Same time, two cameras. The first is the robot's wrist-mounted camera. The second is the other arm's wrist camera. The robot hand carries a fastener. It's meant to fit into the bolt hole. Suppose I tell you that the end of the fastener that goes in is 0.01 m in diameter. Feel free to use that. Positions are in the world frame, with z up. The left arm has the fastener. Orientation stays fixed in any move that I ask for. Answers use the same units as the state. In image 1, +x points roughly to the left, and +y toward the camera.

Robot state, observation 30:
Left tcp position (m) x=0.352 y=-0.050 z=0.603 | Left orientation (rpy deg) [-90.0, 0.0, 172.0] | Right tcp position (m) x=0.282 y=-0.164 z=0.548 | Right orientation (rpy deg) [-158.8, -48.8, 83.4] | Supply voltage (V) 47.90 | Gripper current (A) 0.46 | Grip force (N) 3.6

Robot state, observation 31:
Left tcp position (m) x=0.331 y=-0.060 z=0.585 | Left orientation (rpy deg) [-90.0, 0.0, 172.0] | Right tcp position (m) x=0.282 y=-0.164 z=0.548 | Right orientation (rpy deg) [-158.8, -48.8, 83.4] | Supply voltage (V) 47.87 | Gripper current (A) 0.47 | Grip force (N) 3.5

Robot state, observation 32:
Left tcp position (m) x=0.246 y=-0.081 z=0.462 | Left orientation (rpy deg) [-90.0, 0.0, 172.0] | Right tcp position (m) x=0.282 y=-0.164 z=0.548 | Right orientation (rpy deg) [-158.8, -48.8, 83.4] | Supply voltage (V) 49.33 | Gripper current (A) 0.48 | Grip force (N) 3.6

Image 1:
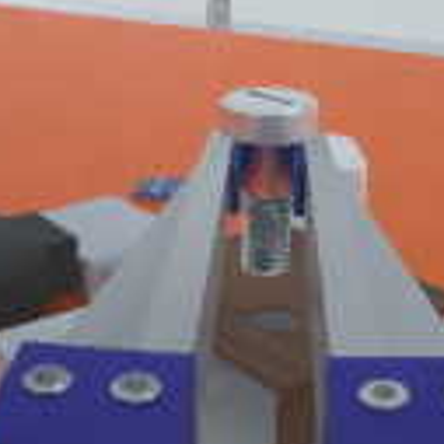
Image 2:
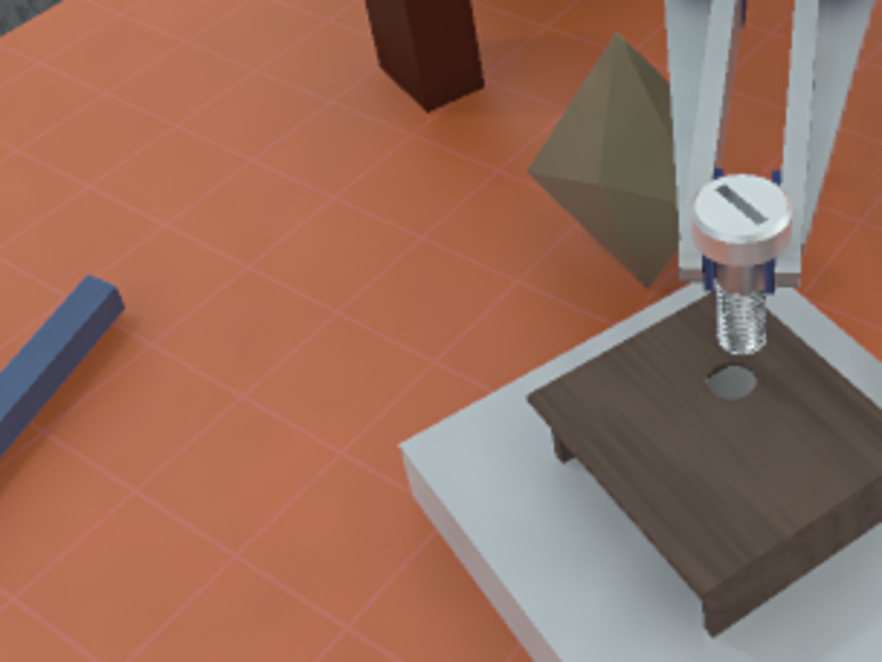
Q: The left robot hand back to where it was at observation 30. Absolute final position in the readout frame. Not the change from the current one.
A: x=0.352 y=-0.050 z=0.603

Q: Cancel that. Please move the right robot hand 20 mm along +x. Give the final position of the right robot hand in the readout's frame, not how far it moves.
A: x=0.302 y=-0.164 z=0.548
